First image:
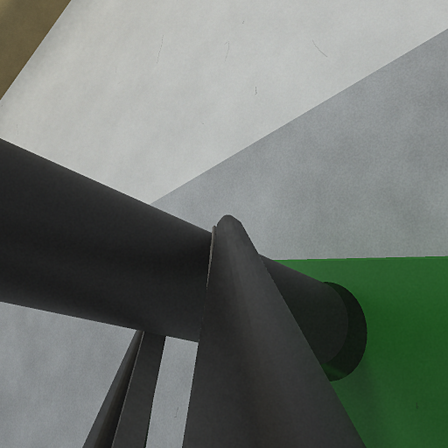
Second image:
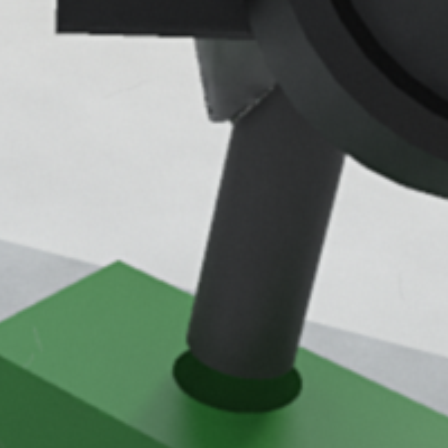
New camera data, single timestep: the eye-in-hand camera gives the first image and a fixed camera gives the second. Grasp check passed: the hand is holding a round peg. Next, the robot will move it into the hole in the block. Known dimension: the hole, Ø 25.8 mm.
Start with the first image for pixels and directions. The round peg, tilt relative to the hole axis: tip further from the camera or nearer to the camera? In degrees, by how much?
further, 3 deg
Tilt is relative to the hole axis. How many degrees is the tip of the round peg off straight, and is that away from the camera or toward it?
3°, away from the camera
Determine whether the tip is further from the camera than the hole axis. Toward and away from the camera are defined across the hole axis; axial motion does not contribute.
yes
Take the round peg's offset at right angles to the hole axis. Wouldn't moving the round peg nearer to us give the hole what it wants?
Yes
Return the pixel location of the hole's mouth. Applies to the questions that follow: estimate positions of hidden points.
[325, 329]
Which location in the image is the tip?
[311, 321]
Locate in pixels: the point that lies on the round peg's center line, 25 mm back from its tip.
[261, 305]
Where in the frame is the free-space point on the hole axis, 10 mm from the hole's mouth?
[305, 326]
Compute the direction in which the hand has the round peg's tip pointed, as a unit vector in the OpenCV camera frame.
[0.60, 0.45, 0.67]
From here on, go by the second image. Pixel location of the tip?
[240, 348]
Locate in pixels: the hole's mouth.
[237, 376]
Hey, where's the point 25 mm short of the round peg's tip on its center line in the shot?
[266, 237]
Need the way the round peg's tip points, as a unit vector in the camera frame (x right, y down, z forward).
[-0.15, 0.89, 0.42]
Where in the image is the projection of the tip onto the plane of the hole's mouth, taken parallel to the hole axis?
[237, 371]
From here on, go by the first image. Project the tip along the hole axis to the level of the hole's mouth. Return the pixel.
[322, 323]
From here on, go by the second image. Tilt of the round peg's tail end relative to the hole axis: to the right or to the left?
right
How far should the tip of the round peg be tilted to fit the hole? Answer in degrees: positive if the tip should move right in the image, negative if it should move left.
+5°
